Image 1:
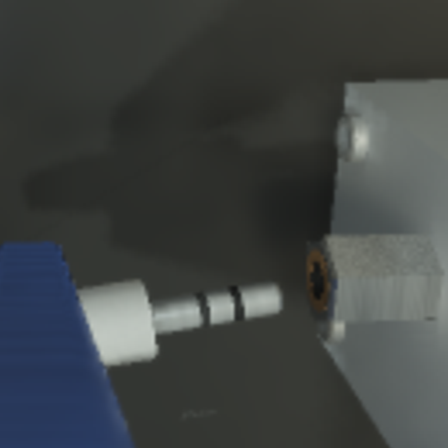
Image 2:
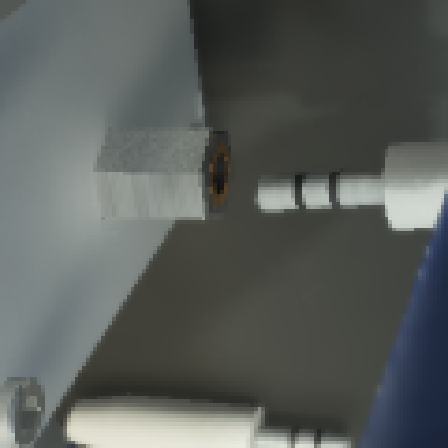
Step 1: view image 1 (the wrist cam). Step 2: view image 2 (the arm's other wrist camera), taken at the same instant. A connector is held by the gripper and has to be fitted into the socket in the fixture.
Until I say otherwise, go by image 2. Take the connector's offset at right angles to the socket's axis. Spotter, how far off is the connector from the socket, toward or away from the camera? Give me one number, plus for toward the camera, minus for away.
+2.8 mm
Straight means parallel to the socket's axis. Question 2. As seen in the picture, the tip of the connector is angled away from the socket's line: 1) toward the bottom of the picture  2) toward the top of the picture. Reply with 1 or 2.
1
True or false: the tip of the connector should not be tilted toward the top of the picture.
False
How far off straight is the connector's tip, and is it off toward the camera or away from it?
6.5°, away from the camera
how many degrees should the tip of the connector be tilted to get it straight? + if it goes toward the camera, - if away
+6.5°
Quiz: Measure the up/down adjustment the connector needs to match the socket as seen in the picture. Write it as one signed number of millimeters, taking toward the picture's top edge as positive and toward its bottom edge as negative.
+1.8 mm
